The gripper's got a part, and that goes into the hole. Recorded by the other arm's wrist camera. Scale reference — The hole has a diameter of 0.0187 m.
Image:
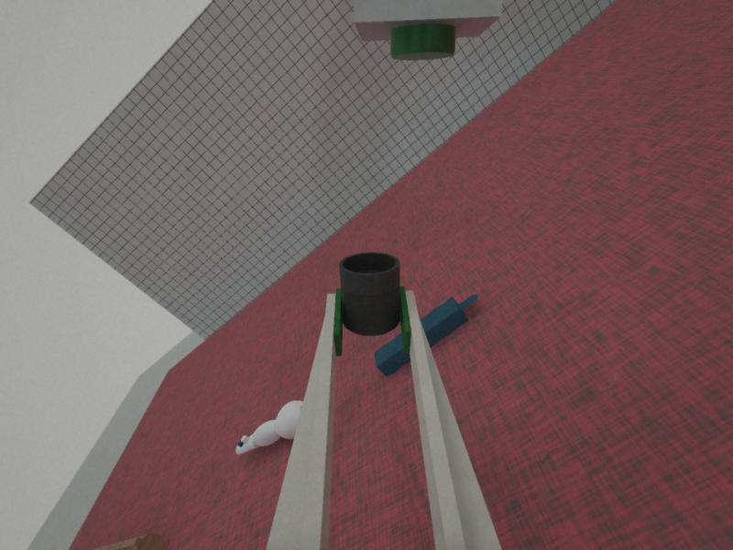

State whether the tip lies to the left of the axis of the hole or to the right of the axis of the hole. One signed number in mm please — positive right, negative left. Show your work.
Tip at (422, 56), hole at (369, 262)
Gap along the axis ≈ 63.3 mm
Pushed straight in, it lands at (418, 260)
Its miss has a component of 49.3 px right
Scale that way ≈ 2.86 px/mm
Offset = 49.3 / 2.86 = 17.2 mm
=> 17.2
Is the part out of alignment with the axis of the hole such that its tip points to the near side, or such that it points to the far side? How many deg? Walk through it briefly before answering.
Tip at (422, 56)
10 mm back along its center line: (423, 16)
If it were straight, that would be at (422, 16)
The difference has a component of 0.2 px to the far side
At about 0.68 px/mm, that's 0.2 / 0.68 = 0.3 mm
Its tail end leans asin(0.3 / 10) = 2° that way, so its tip points to the near side
=> 2° to the near side
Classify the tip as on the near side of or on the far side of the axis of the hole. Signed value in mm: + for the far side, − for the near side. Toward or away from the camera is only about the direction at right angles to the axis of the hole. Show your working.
Tip at (422, 56), hole at (369, 262)
Gap along the axis ≈ 63.3 mm
Pushed straight in, it lands at (418, 260)
Its miss has a component of 1.5 px to the far side
Scale that way ≈ 1.06 px/mm
Offset = 1.5 / 1.06 = 1.4 mm
=> 1.4
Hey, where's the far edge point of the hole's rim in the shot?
(370, 253)
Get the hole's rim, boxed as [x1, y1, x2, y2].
[342, 253, 396, 273]
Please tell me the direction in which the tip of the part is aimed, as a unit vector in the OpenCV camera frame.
[0.03, 0.93, 0.37]
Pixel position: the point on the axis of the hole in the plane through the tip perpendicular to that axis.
(362, 58)
